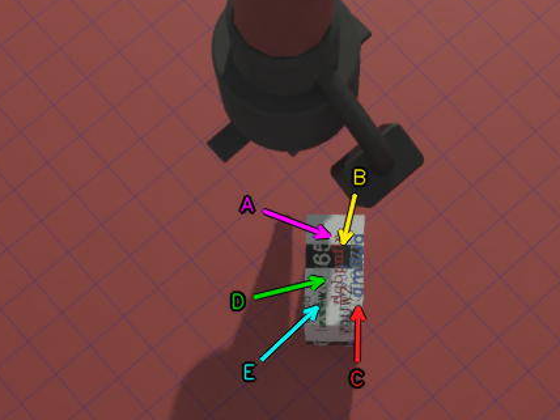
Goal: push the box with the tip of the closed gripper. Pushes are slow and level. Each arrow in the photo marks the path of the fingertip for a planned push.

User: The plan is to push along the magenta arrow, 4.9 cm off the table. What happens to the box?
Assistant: It slides, and turns clockwise by about 15° (seen from above).
